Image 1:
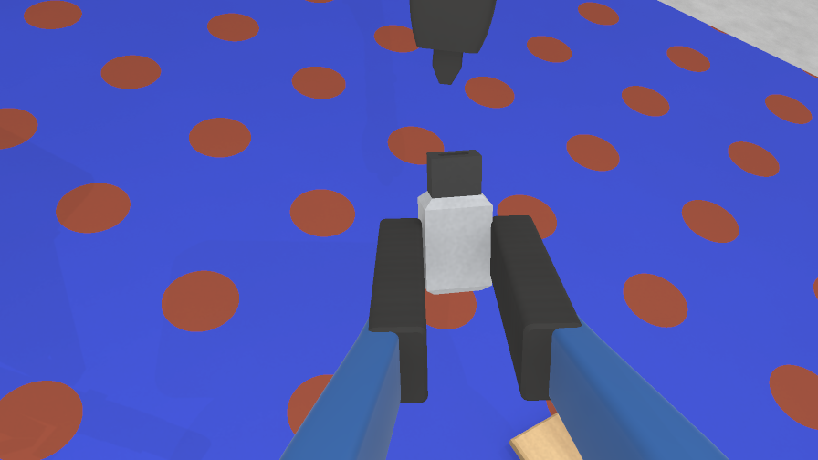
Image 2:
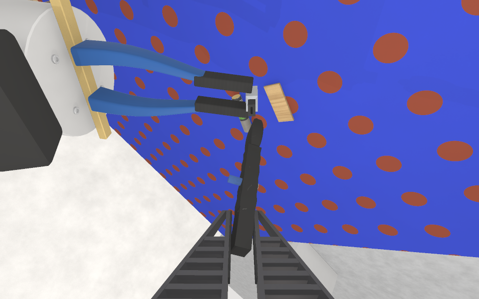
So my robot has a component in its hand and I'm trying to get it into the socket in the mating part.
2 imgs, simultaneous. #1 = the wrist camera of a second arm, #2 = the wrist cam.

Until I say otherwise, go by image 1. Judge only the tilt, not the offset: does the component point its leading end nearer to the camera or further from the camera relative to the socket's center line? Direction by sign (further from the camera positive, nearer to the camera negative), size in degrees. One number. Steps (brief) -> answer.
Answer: If it were straight, the component would be seen about 82° from end-on
It's seen about 79° from end-on
Its rear end leans 82 - 79 = 3° nearer to the camera, so its leading end points further from the camera
Final answer: +3
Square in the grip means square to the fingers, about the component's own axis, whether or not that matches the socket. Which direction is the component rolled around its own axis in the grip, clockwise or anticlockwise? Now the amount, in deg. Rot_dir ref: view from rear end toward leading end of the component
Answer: 16 deg clockwise
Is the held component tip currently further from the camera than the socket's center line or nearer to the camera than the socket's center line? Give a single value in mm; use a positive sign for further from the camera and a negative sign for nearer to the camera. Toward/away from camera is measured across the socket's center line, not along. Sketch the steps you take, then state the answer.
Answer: Image 1: leading end at [445, 84], socket at [453, 154]
Image 2: leading end at [256, 119], socket at [251, 110]
Let g be the gap along the axis, d the offset away from image 1's camera, and s the offset to the right in image 1
s ≈ -1.3 mm
In image 1 it looks 11.4 mm out along the axis: 0.97 g + 0.23 d = 11.4
In image 2 it looks 2.8 mm across the axis (right is positive): 0.99 d - 0.17 s = 2.8
Solving: g = 11.1 mm, d = 2.6 mm
Final answer: +2.6
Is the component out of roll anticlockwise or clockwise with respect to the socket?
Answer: Clockwise
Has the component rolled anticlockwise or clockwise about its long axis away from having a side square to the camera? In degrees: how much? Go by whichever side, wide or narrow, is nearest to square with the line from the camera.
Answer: 8 deg clockwise
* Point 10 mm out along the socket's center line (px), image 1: [453, 92]
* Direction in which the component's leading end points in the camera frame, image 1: [-0.07, 0.91, 0.40]
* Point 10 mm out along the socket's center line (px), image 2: [251, 119]
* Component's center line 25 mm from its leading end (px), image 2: [252, 150]
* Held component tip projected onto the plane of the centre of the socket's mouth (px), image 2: [256, 109]
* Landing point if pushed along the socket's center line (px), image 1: [446, 150]
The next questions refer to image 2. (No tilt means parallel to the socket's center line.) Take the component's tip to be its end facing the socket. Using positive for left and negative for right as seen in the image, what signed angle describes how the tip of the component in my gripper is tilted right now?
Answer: -5°
